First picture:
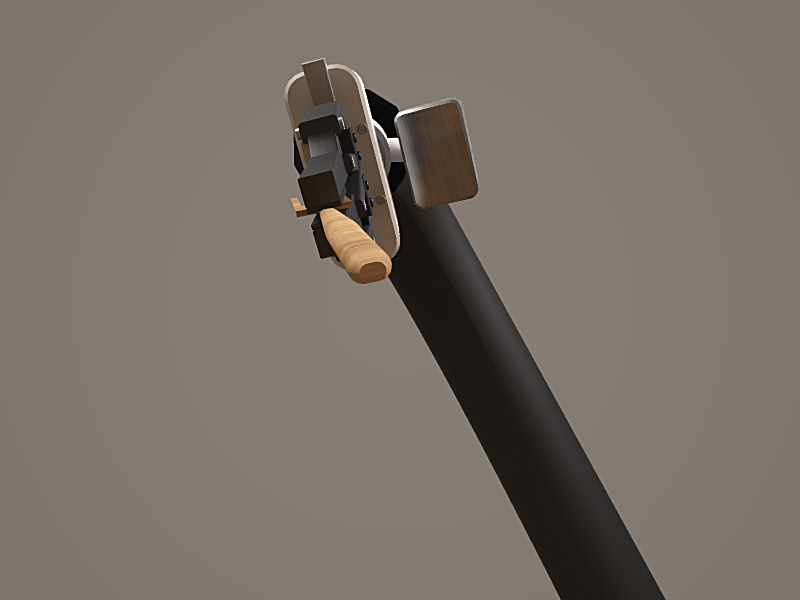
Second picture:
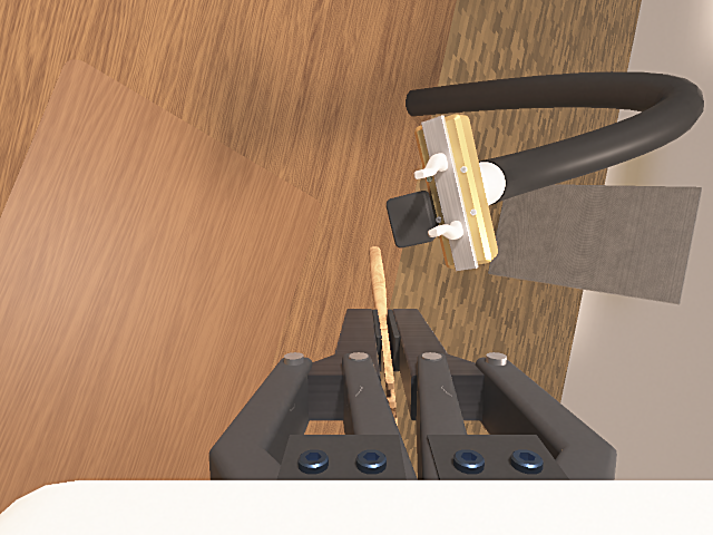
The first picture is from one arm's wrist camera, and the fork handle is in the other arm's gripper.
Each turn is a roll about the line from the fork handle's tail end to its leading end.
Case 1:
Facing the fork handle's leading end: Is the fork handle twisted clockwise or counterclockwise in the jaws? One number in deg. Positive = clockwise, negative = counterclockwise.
5.2
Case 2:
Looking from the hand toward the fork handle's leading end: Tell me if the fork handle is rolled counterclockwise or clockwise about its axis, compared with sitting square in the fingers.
Counterclockwise
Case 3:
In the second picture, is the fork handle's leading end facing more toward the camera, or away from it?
Away
